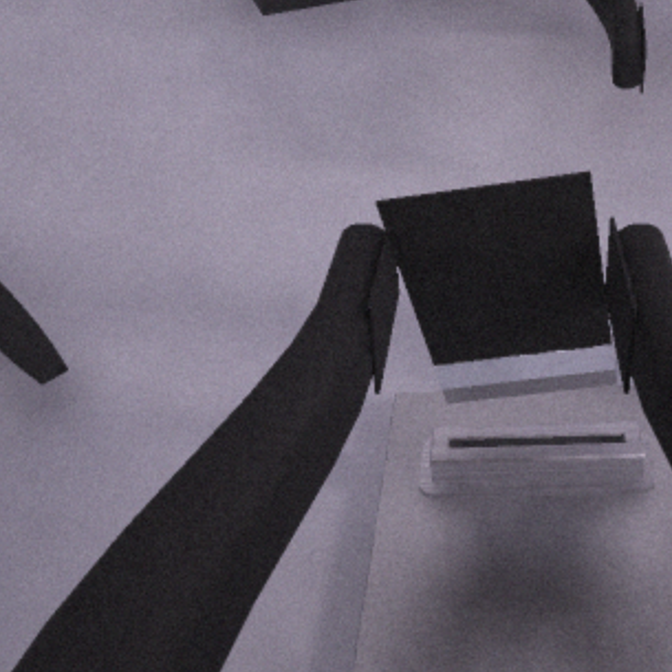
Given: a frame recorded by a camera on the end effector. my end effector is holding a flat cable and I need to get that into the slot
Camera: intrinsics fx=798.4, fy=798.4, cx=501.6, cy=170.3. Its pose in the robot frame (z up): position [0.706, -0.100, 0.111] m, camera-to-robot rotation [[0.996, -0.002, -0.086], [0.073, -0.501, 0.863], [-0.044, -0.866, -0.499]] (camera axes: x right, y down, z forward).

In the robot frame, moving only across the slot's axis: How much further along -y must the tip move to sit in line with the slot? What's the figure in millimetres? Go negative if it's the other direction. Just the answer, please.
+4
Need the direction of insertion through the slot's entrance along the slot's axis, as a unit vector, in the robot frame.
[0.00, 0.00, -1.00]
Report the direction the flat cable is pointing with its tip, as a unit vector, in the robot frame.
[0.11, 0.17, -0.98]
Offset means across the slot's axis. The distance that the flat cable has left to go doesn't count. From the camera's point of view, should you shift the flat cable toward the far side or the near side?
The near side
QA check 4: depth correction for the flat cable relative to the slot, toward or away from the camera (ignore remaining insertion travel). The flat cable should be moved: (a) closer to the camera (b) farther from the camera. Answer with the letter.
a
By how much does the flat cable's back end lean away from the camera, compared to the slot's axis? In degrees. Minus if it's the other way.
-9.6
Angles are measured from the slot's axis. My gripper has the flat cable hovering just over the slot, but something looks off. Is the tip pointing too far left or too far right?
Too far right.
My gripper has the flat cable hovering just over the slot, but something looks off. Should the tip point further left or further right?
Further left.
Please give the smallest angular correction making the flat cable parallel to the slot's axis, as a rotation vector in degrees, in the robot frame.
[-10, 6, 0]
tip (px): [531, 391]
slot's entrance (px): [536, 440]
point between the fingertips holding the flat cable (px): [502, 255]
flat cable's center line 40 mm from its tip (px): [487, 210]
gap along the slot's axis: 7 mm
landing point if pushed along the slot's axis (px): [532, 421]
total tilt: 11.8°
